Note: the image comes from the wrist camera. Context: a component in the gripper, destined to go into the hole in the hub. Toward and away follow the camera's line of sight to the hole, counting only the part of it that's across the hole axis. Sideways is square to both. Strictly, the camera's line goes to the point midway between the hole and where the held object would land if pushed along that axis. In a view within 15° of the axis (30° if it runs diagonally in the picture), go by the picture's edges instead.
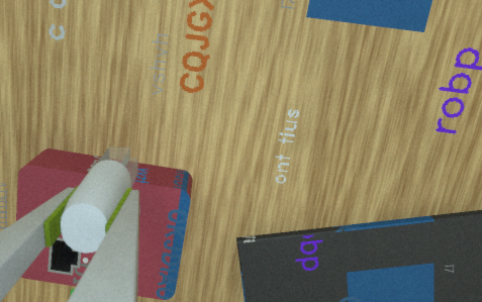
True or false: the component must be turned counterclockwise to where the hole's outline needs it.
False
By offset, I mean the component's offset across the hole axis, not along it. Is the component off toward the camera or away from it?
toward
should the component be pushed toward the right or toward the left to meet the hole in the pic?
toward the left
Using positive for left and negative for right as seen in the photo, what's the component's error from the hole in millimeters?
-0.8 mm
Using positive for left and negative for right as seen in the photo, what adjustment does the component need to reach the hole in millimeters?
+0.8 mm
